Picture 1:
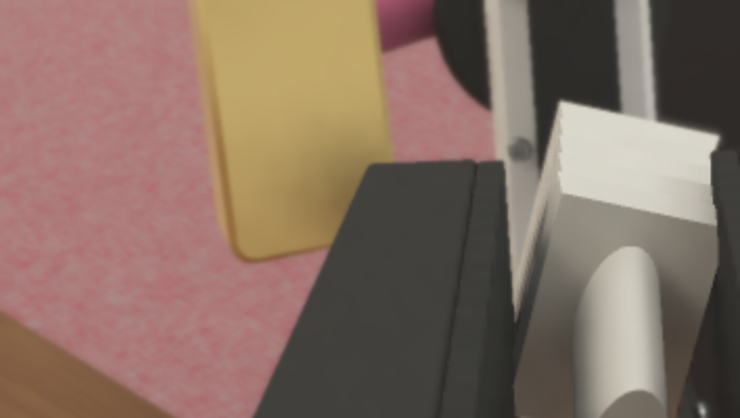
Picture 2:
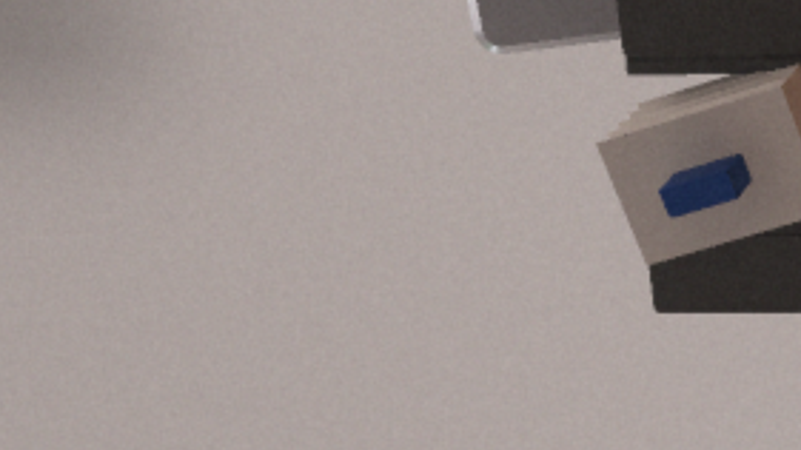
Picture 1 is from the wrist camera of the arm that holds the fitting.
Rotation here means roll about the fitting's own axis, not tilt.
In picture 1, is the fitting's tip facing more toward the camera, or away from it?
Away
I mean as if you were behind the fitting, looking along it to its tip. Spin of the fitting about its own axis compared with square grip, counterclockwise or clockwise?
Clockwise
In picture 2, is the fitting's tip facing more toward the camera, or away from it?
Toward
